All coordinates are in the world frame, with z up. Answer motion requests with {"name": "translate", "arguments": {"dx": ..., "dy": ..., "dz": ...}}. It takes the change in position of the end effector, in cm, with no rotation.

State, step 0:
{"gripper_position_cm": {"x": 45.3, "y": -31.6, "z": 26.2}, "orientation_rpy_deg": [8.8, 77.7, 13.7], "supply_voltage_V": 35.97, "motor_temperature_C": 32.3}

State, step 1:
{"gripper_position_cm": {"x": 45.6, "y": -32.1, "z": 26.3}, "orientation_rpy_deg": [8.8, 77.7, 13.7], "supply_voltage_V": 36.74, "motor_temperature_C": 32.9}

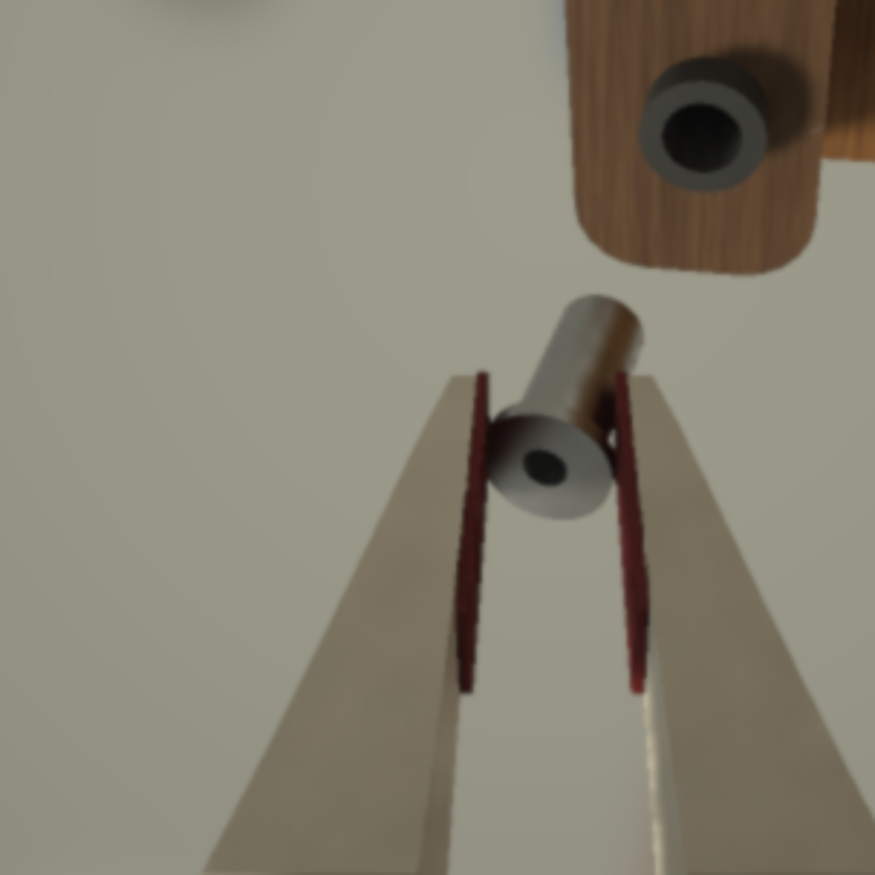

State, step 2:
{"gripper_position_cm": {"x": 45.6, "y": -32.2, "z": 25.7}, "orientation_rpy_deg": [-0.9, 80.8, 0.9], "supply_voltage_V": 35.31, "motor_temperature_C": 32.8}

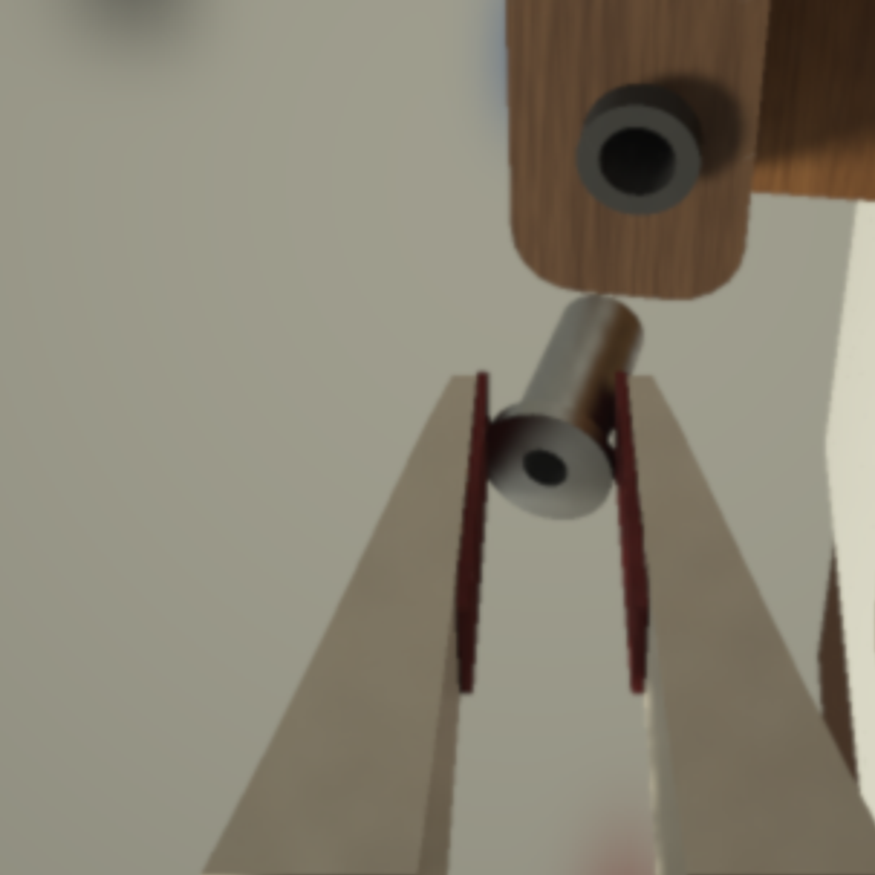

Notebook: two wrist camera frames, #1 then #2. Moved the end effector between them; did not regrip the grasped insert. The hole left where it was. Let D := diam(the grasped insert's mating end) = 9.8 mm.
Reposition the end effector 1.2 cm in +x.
{"name": "translate", "arguments": {"dx": 1.2, "dy": 0.0, "dz": 0.0}}
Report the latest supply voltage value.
35.31 V
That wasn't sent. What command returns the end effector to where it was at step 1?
{"name": "translate", "arguments": {"dx": 0.0, "dy": 0.1, "dz": 0.6}}
